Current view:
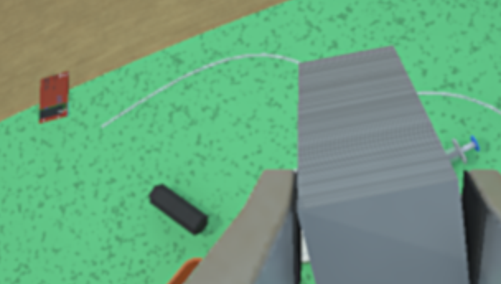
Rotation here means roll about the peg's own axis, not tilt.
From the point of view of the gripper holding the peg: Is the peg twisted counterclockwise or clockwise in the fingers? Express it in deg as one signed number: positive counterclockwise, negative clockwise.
11
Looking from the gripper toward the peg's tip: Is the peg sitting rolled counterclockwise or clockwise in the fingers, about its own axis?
counterclockwise
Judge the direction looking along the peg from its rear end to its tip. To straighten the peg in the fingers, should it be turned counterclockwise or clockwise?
clockwise
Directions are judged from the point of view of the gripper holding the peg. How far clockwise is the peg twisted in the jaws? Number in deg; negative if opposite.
-11
